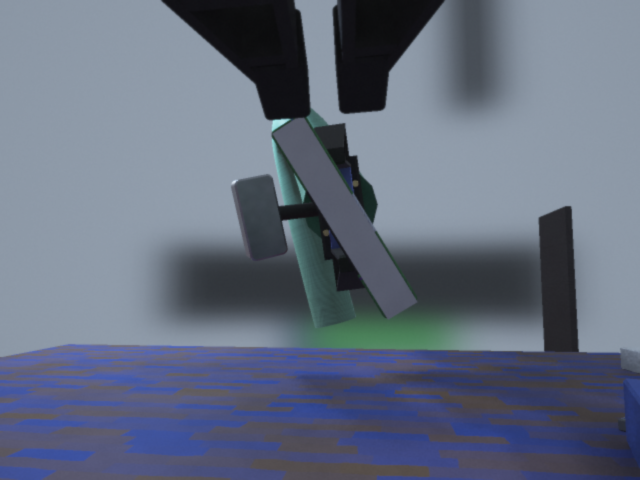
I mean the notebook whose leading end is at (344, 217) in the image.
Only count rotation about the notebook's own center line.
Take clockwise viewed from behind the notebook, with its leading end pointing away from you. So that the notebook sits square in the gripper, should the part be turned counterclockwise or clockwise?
Counterclockwise

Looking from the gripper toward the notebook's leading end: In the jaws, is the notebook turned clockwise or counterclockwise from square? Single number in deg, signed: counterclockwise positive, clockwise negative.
-24

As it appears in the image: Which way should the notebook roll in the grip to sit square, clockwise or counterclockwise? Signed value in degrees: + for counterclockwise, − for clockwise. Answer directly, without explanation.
-24

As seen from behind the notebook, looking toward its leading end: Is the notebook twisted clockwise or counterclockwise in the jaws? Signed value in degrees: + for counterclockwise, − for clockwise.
-24
